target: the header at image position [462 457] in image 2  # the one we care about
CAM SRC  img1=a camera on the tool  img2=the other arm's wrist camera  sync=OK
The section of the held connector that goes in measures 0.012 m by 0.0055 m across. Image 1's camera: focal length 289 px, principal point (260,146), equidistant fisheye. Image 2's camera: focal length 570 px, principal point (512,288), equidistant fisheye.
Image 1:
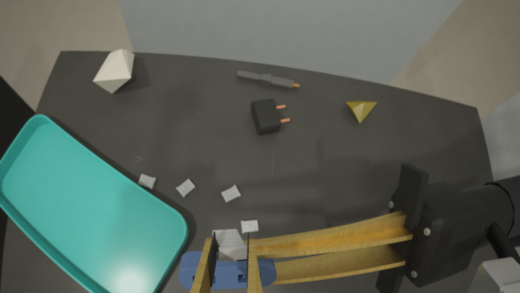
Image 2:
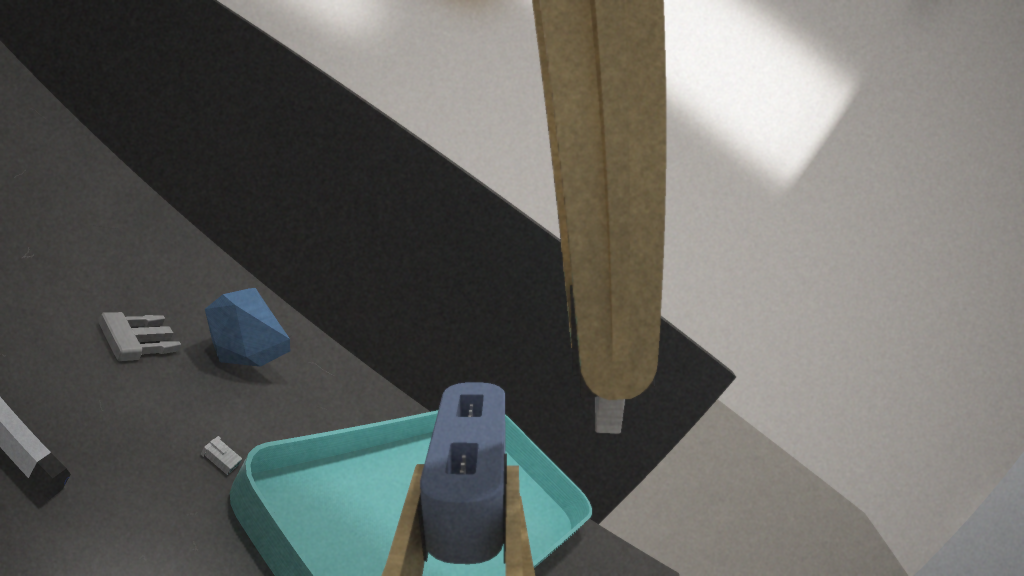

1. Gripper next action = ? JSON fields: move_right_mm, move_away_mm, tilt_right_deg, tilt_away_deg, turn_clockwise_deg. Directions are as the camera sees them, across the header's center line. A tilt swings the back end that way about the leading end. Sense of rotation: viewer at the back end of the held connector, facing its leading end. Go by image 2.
{"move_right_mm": -30.9, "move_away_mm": -13.9, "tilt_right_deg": 0, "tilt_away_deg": 12, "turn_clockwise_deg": -6}
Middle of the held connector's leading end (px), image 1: (224,234)
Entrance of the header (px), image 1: (249,278)
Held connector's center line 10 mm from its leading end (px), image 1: (229,245)
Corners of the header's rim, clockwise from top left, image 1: (237,274), (260,273), (260,281), (238,282)
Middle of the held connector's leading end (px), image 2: (607,416)
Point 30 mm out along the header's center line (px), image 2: (457,319)
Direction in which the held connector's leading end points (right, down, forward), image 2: [0.01, 0.89, 0.45]
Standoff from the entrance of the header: 3 mm
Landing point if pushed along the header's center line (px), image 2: (606,428)
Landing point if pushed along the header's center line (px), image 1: (224,231)
